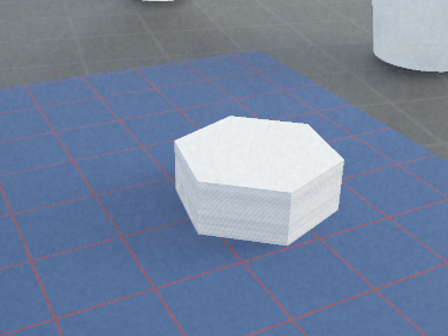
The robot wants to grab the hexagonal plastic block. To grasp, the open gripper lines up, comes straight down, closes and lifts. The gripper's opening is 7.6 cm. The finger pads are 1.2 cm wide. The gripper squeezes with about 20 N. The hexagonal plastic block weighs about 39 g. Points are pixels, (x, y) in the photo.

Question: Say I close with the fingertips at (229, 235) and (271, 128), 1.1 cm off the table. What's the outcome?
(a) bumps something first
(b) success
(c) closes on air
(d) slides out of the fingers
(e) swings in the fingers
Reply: b
